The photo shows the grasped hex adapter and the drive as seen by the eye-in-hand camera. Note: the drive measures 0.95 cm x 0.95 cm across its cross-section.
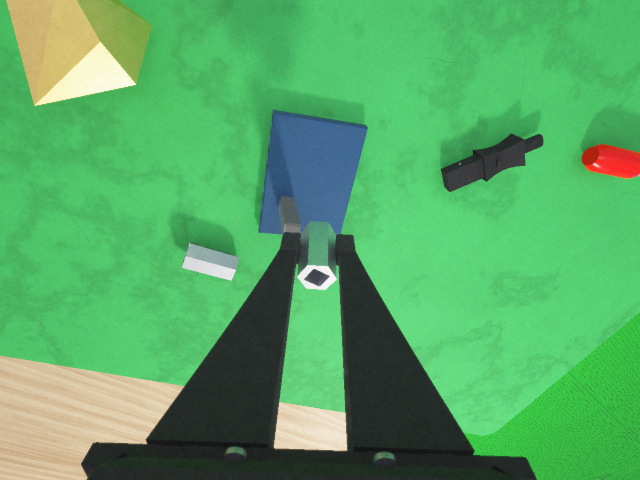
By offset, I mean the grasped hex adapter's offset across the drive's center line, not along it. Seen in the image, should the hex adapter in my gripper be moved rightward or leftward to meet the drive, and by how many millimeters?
Leftward, 14.5 mm

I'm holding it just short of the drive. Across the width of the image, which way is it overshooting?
To the right.

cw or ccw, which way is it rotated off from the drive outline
cw

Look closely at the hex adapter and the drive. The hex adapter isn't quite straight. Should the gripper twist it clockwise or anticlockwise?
anticlockwise

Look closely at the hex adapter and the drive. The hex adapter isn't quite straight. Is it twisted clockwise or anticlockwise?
clockwise

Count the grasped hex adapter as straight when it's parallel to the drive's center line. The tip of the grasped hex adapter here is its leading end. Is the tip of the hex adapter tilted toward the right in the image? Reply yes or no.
yes

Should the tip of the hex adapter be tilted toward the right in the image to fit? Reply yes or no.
no

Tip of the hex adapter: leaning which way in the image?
Right

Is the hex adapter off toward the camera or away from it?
away

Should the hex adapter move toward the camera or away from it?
toward

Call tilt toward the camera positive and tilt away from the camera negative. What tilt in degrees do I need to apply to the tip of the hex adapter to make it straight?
-7°

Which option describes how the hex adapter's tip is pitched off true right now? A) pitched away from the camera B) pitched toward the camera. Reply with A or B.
B
